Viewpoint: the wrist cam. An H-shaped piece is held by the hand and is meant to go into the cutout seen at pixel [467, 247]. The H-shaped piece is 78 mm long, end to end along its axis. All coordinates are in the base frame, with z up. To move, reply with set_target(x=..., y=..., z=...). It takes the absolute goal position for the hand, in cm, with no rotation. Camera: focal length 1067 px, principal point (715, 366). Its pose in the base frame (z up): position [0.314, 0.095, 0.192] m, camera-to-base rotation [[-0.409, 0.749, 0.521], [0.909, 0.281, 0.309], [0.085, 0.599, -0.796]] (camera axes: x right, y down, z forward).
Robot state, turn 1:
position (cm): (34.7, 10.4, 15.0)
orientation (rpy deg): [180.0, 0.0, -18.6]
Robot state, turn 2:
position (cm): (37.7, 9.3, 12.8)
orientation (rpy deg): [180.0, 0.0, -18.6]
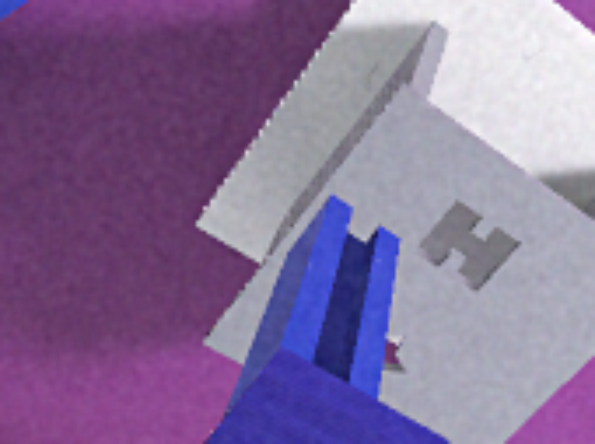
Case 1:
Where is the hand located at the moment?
(37.7, 9.3, 12.8)

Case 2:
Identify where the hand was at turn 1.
(34.7, 10.4, 15.0)

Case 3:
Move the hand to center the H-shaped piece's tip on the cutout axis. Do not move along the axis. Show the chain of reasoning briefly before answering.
Now at (37.7, 9.3, 12.8)
Move by (0.5, 1.5, 0.0)
x: 37.7 + 0.5 = 38.2
y: 9.3 + 1.5 = 10.8
z: 12.8 + 0.0 = 12.8
Answer: set_target(x=38.2, y=10.8, z=12.8)
